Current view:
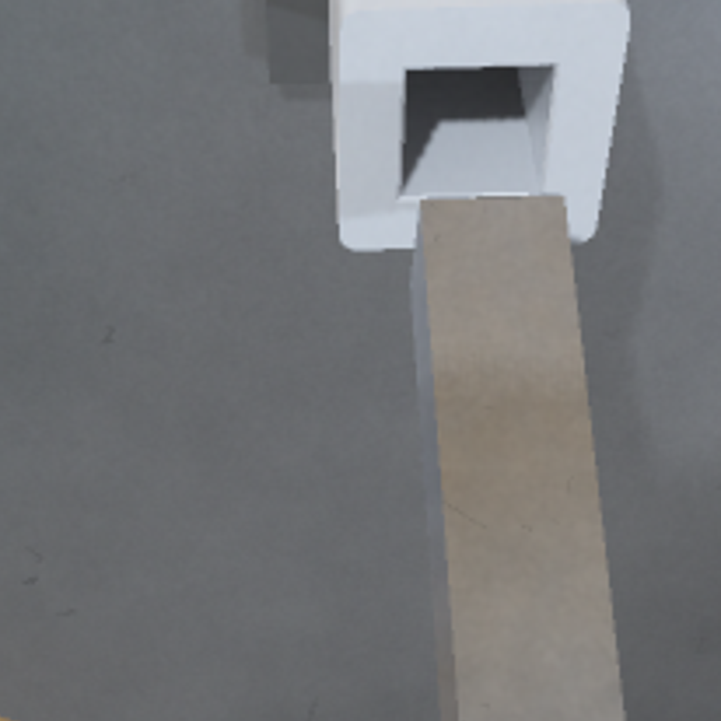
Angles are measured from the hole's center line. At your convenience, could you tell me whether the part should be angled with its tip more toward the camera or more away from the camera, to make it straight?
Away
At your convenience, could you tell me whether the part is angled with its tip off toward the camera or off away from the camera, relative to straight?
Toward
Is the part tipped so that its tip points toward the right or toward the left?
Its tip points toward the right.
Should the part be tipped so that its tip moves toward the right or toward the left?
Its tip should move toward the left.
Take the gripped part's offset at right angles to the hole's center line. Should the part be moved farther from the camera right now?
No
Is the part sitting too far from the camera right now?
Yes
